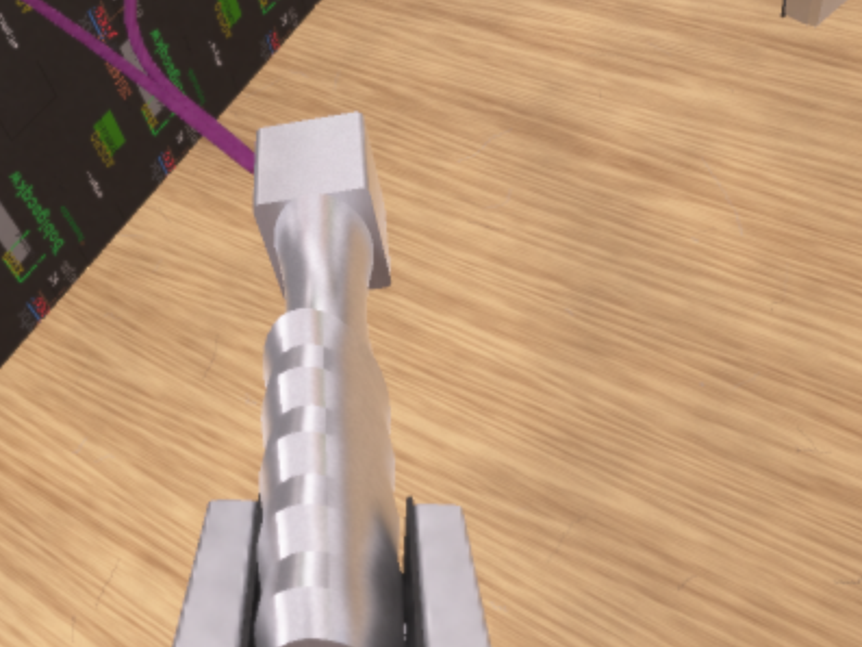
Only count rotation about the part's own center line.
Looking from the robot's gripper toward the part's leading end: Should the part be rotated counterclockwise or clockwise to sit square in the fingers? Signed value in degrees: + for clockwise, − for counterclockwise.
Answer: +12
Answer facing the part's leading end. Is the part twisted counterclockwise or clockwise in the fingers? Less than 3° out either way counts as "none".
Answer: Clockwise
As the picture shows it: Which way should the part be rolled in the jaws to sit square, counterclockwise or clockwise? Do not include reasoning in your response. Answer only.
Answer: Clockwise
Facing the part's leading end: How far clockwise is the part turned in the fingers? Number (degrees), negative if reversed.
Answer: +12
